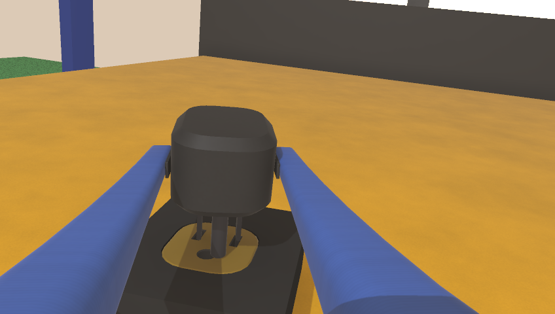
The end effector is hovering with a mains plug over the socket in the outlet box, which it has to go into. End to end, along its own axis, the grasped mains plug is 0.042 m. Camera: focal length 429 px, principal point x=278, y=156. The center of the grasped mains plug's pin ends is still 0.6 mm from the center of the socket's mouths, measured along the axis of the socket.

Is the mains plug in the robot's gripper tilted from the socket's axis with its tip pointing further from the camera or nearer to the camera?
Further
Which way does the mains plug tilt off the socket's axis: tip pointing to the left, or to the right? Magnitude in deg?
0°
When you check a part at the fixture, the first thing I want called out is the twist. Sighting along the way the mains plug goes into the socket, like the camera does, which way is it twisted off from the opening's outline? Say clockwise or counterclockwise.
counterclockwise
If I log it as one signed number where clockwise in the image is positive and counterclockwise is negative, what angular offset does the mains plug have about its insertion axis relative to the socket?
-16°
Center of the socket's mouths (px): x=212, y=245
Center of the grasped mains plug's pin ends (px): x=218, y=244
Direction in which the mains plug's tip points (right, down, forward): [-0.10, 0.93, 0.35]
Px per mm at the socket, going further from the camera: 1.6
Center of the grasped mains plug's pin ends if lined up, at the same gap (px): x=212, y=243
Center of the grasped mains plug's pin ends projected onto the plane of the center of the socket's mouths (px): x=218, y=246
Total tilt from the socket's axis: 3°
